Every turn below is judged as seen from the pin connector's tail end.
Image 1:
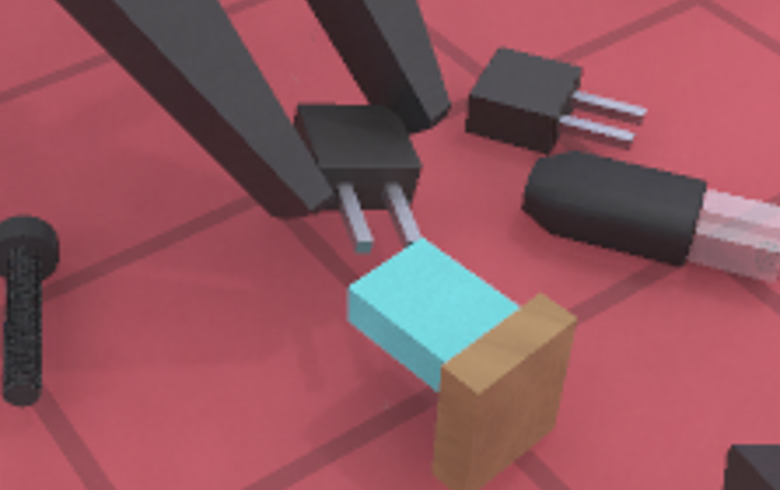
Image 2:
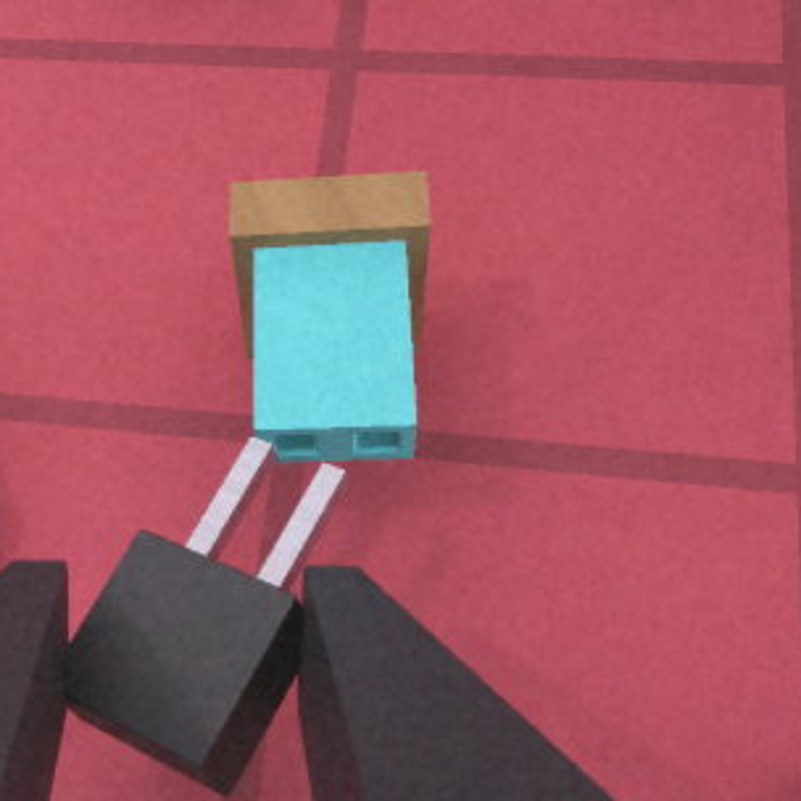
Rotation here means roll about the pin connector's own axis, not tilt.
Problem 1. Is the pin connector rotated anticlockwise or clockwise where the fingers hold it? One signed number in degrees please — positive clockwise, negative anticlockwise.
-20
